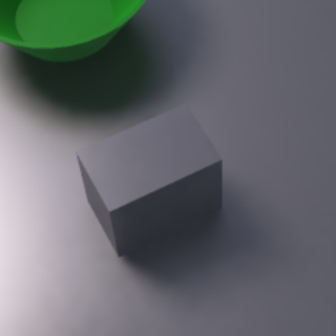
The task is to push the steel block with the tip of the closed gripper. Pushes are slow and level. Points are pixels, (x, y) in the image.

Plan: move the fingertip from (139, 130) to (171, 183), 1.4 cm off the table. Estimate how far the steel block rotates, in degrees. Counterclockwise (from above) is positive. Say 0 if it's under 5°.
-30
